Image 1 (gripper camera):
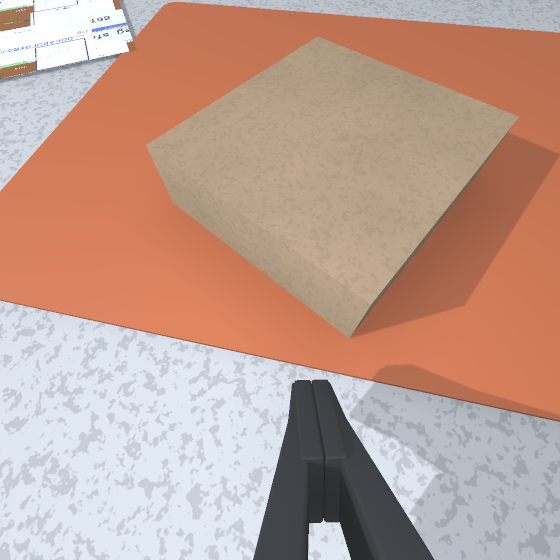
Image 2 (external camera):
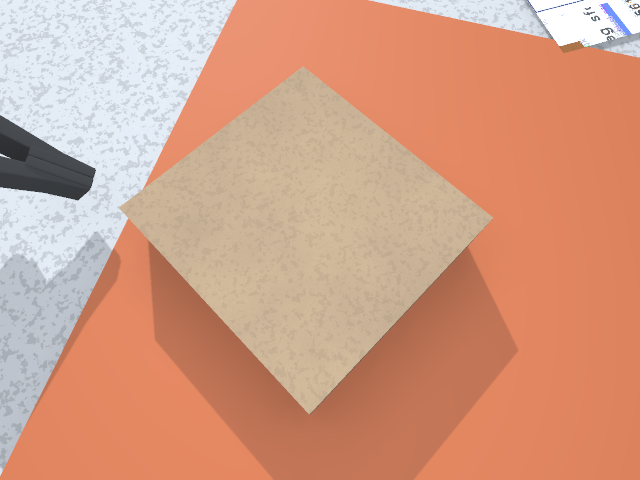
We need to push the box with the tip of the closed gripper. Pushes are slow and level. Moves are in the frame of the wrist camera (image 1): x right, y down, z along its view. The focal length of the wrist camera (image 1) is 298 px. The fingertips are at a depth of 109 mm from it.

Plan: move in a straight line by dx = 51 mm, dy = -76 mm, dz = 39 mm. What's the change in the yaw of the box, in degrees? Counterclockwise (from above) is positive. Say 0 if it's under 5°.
28

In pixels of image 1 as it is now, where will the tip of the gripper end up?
[405, 221]

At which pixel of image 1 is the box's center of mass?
[330, 163]

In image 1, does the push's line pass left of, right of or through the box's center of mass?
Right of it
